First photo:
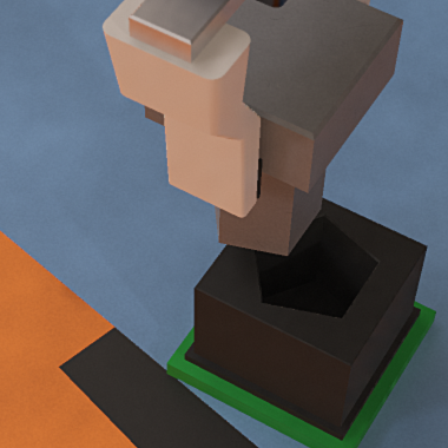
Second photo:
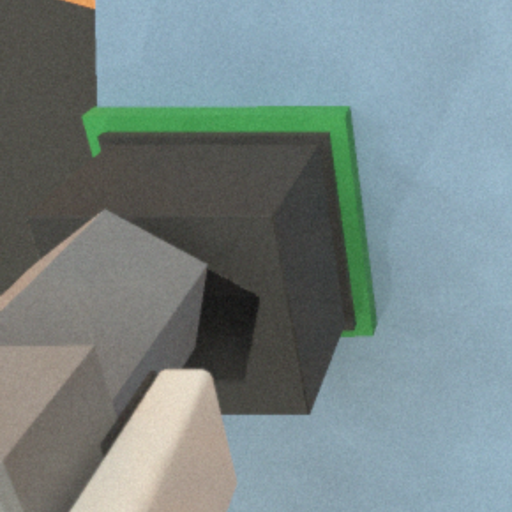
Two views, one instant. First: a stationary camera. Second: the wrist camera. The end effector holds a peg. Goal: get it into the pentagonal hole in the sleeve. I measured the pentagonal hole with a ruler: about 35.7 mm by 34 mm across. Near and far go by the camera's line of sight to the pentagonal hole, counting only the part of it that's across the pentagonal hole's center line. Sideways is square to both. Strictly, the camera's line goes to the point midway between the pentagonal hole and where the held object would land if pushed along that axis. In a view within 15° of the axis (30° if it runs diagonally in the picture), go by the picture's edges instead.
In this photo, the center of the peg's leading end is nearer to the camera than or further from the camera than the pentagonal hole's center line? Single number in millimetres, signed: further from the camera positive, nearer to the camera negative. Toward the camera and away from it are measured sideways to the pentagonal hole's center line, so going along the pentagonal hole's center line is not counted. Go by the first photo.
7.0

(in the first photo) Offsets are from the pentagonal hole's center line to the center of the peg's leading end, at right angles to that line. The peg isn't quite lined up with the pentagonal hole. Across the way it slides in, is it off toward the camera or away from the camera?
away

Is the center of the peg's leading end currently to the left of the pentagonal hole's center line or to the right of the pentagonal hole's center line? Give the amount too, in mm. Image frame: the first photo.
left, 15.2 mm

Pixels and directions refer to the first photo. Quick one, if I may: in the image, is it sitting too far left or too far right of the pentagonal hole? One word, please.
left

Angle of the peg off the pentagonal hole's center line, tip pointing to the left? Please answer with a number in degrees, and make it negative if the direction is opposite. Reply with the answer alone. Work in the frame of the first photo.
0

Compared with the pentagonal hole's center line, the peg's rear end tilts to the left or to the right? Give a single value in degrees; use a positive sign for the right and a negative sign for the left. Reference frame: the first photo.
0

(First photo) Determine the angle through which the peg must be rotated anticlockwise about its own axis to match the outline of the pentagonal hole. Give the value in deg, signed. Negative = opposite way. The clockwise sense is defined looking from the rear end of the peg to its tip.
0
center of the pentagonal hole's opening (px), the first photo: (312, 266)
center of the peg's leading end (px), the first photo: (262, 212)
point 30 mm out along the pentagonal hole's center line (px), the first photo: (320, 198)
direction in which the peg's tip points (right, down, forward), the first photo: [-0.03, 0.58, 0.81]
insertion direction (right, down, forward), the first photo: [-0.03, 0.58, 0.81]
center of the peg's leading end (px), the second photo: (127, 288)
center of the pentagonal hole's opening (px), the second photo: (175, 322)
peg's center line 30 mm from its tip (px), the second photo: (34, 401)
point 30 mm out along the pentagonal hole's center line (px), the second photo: (104, 426)
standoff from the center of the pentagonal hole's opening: 13.1 mm
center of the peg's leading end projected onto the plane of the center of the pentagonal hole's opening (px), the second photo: (157, 251)
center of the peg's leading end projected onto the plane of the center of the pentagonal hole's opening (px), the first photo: (260, 241)

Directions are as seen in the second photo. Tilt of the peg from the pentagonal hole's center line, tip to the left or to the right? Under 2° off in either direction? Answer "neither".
neither

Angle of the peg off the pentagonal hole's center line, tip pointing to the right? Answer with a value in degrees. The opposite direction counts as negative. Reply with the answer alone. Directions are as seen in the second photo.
0
